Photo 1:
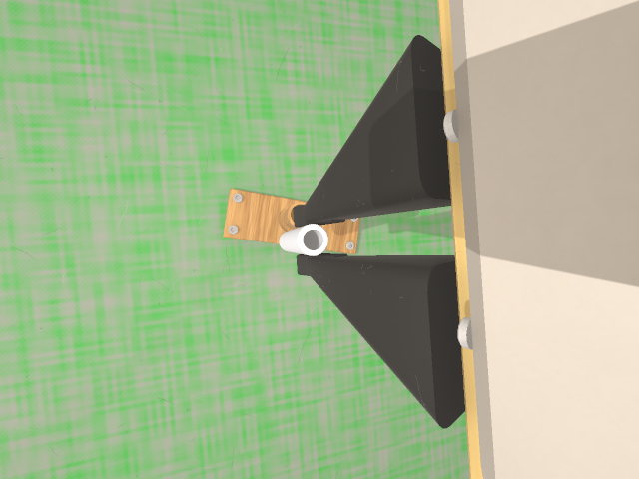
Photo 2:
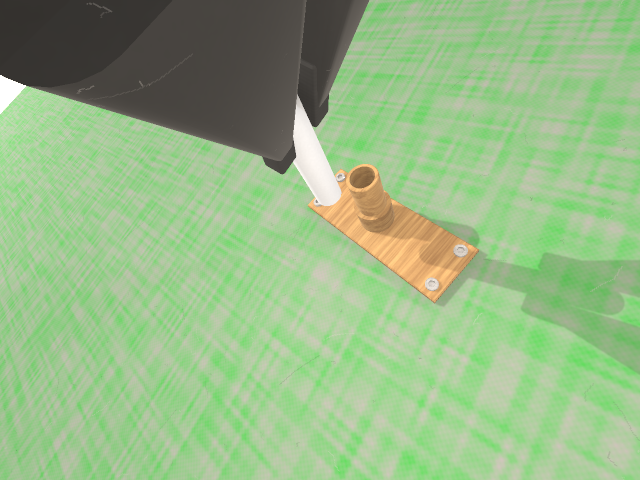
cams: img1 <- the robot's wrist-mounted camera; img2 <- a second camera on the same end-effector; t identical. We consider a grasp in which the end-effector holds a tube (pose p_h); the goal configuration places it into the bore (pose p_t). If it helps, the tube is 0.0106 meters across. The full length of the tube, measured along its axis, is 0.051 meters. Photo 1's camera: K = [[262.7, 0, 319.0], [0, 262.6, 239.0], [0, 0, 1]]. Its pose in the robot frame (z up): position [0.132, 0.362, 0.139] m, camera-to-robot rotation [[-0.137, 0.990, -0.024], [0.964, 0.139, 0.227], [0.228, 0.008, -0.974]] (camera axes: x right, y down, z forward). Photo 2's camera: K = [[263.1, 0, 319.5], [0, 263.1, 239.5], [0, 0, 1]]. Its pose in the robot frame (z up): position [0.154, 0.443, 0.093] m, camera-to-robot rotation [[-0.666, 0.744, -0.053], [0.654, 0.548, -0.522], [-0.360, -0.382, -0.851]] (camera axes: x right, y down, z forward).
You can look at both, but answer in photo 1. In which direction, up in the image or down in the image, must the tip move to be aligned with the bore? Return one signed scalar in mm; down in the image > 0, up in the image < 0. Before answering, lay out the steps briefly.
Tip at [289, 241], bore at [300, 214]
Gap along the axis ≈ 3.0 mm
Pushed straight in, it lands at [288, 241]
Its miss has a component of 27.1 px down in the image
Scale that way ≈ 1.91 px/mm
Offset = 27.1 / 1.91 = 14.2 mm
Answer: -14.2
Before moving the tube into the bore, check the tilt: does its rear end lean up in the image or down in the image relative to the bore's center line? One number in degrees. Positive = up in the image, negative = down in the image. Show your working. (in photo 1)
Tip at [289, 241]
50 mm back along its center line: [312, 239]
If it were straight, that would be at [307, 243]
The difference has a component of 3.9 px up in the image
At about 3.07 px/mm, that's 3.9 / 3.07 = 1.3 mm
Its rear end leans asin(1.3 / 50) = 1° that way, so its tip points down in the image
Answer: 1
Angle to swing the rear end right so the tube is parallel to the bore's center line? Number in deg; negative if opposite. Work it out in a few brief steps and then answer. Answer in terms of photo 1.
Tip at [289, 241]
50 mm back along its center line: [312, 239]
If it were straight, that would be at [307, 243]
The difference has a component of 5.4 px right
At about 3.01 px/mm, that's 5.4 / 3.01 = 1.8 mm
Its rear end leans asin(1.8 / 50) = 2° that way, so its tip points left
Answer: -2
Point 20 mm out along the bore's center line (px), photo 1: [307, 210]
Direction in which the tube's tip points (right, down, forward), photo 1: [-0.26, 0.02, 0.96]
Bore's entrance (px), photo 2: [361, 177]
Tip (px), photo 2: [328, 194]
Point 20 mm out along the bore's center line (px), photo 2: [349, 144]
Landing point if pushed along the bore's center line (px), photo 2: [331, 198]
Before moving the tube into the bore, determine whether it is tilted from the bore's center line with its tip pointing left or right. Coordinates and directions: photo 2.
Left
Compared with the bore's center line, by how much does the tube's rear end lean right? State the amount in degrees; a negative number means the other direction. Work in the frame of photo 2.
2
